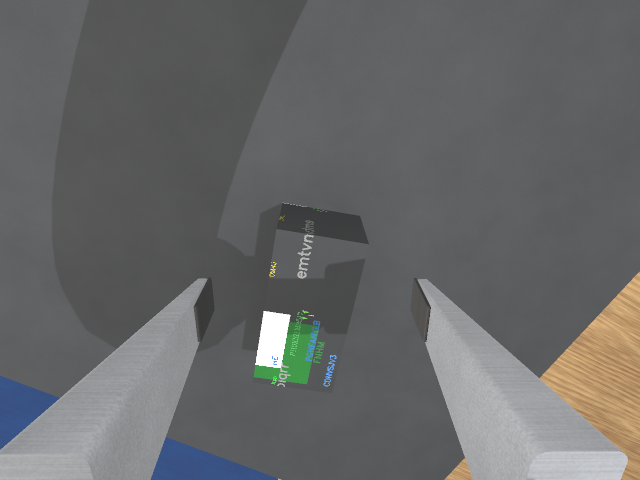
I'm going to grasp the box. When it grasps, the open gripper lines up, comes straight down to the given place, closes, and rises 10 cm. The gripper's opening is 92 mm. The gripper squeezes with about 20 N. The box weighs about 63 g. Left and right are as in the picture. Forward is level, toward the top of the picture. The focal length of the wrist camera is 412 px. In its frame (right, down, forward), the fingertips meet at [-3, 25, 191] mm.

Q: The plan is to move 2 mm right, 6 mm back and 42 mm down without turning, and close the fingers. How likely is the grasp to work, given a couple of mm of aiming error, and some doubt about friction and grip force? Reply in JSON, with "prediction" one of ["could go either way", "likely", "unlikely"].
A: {"prediction": "likely"}
